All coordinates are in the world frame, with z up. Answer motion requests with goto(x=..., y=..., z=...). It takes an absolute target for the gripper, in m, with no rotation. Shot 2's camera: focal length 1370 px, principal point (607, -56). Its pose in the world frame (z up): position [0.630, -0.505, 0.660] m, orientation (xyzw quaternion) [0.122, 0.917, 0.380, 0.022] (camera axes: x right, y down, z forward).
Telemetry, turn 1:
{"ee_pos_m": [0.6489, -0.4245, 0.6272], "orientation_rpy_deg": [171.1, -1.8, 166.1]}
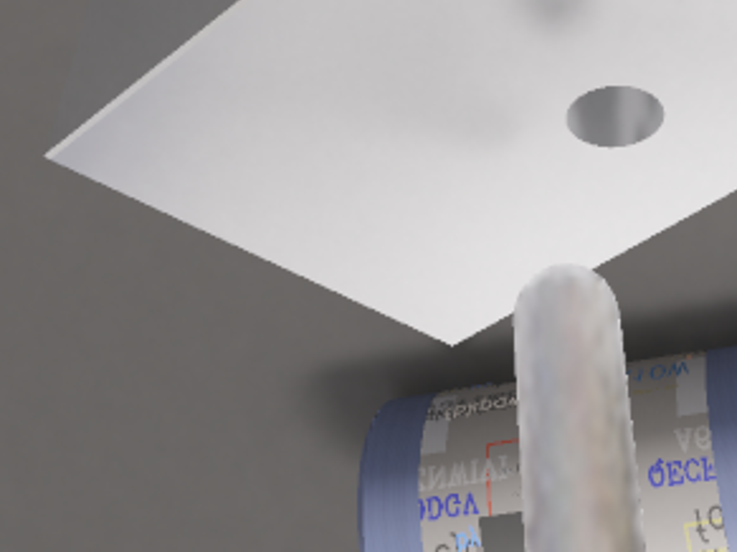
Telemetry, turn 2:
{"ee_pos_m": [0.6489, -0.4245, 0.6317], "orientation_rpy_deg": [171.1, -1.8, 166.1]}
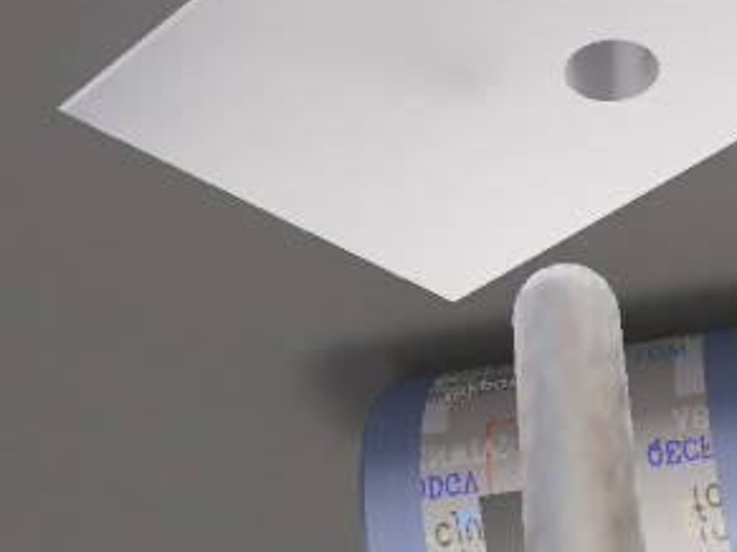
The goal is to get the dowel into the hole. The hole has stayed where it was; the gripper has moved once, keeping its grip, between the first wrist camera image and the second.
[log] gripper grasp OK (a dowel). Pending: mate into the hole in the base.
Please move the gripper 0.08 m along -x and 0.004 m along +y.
goto(x=0.5689, y=-0.4205, z=0.6317)
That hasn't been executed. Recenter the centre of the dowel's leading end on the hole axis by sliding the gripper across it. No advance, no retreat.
goto(x=0.6442, y=-0.4253, z=0.6317)
